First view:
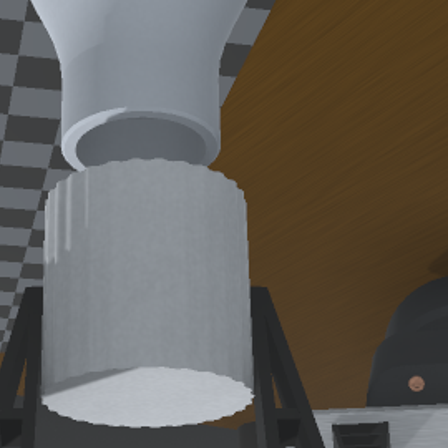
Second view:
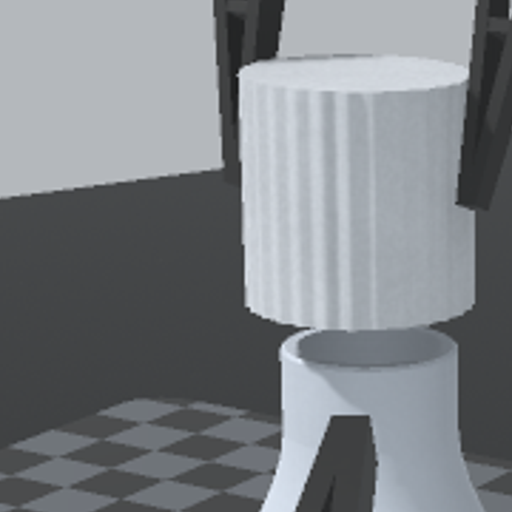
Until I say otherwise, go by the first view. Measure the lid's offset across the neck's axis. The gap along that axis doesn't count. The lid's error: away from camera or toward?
Away from the camera.
